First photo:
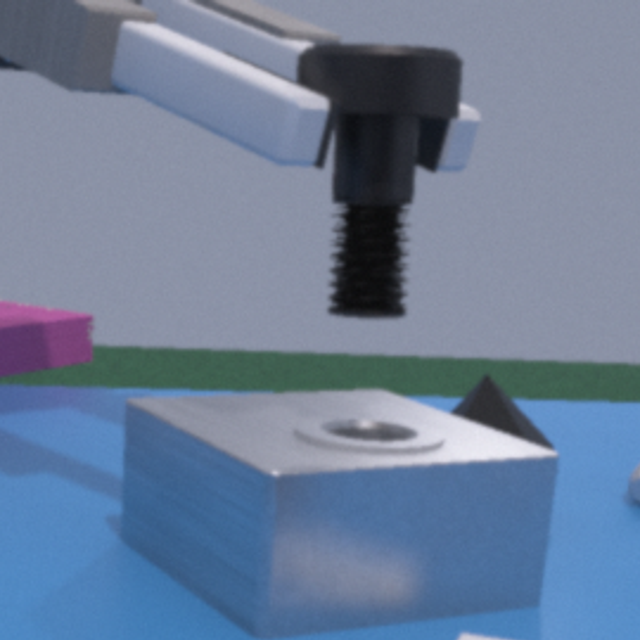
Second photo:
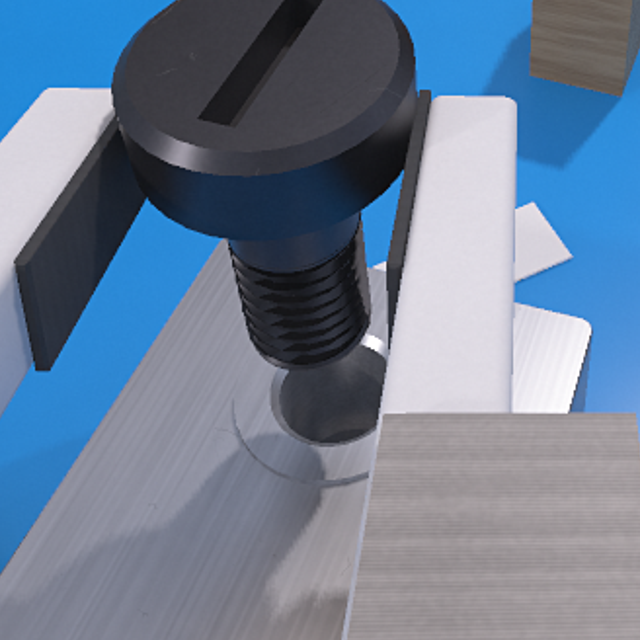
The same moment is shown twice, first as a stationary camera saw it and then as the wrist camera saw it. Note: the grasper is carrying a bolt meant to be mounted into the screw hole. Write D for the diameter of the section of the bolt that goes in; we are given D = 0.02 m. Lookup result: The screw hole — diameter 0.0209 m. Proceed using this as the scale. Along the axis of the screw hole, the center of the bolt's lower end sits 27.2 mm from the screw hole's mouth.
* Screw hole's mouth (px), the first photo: (369, 430)
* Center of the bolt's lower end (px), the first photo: (366, 314)
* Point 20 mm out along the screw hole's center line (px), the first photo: (376, 348)
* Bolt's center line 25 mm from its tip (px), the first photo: (372, 207)
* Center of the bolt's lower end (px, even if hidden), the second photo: (310, 320)
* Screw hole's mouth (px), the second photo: (337, 386)
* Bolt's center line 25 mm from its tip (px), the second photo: (294, 224)
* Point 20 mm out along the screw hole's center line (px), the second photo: (327, 319)
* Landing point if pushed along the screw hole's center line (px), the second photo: (325, 412)
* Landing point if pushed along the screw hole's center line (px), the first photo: (357, 425)
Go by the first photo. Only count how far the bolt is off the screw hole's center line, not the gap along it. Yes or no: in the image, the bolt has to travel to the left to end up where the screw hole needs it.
No
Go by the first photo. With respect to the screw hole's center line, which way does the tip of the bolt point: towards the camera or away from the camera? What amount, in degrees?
1° towards
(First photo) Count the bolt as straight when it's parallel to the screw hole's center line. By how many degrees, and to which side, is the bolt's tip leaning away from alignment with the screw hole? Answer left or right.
2 degrees, right
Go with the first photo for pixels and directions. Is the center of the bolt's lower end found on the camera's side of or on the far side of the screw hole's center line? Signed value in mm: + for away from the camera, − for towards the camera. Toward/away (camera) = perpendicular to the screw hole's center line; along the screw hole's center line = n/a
4.6
